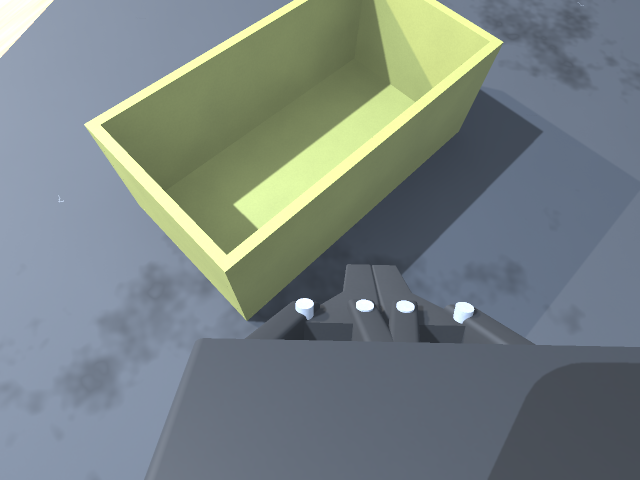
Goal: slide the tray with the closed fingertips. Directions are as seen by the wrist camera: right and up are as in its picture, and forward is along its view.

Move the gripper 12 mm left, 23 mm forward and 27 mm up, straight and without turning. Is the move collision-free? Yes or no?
No
